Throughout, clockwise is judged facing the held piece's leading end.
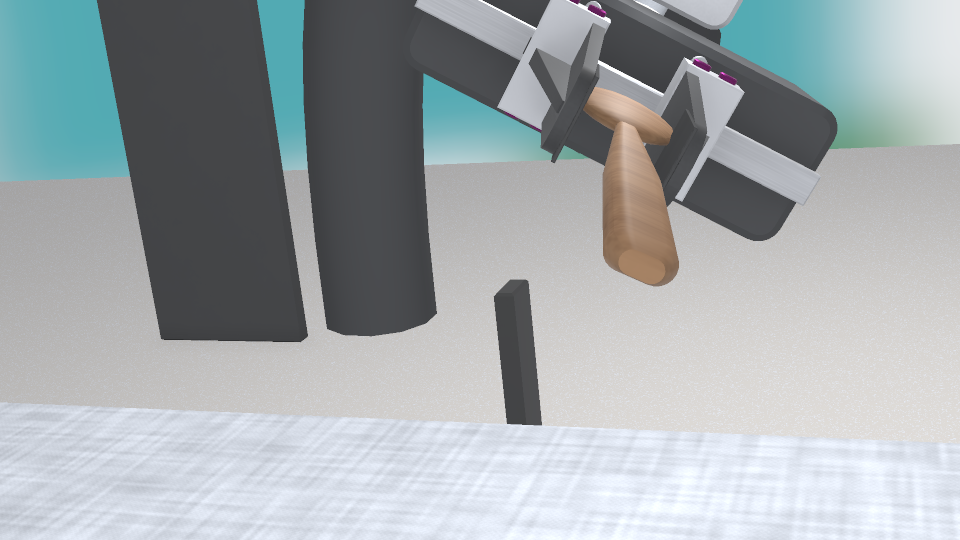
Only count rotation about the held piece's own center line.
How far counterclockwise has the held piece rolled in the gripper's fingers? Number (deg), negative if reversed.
3
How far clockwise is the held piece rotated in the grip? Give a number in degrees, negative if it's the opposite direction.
-3
